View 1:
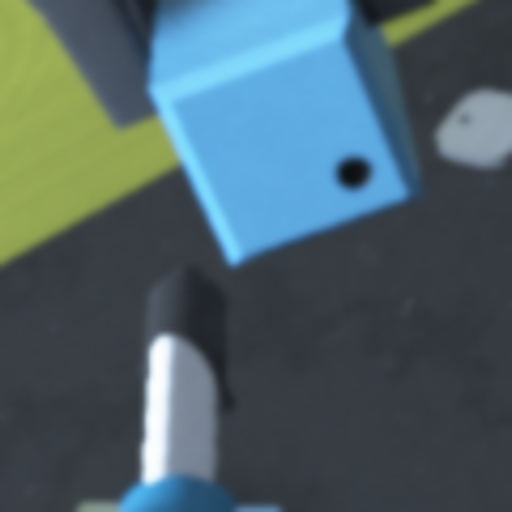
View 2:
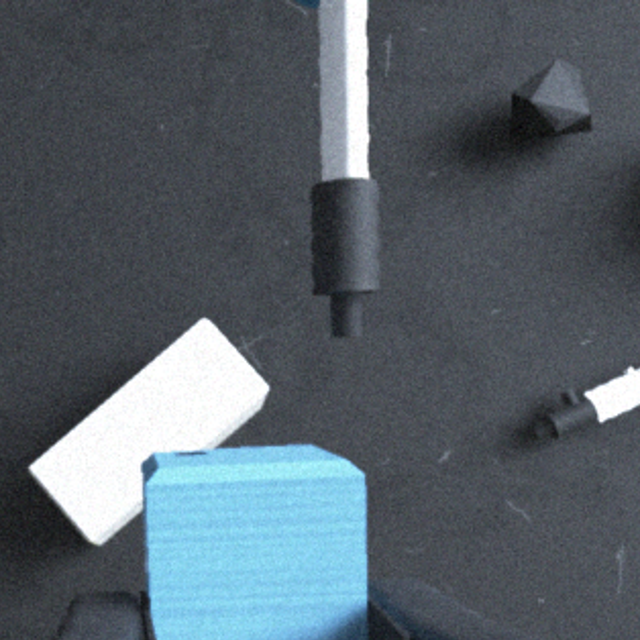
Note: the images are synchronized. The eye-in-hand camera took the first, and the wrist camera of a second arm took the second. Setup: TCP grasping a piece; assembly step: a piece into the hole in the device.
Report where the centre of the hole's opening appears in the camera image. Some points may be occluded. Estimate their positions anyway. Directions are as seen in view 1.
[354, 173]
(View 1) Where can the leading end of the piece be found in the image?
[188, 279]
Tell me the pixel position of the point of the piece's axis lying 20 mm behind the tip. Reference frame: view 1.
[184, 392]
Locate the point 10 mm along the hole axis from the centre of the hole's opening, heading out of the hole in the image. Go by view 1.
[360, 218]
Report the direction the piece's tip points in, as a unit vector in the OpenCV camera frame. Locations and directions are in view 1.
[-0.02, -0.37, 0.93]
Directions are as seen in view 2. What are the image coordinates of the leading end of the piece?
[346, 337]
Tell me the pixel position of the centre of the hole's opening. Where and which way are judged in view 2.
[190, 453]
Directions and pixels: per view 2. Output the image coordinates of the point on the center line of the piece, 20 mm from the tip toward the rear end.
[344, 162]
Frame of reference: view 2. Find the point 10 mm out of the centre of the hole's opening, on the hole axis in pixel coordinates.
[187, 370]
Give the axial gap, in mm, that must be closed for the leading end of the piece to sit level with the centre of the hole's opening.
13.1 mm
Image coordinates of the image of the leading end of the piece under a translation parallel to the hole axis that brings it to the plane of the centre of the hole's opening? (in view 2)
[348, 448]
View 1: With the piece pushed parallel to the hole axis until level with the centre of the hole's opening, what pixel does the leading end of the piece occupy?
[190, 217]
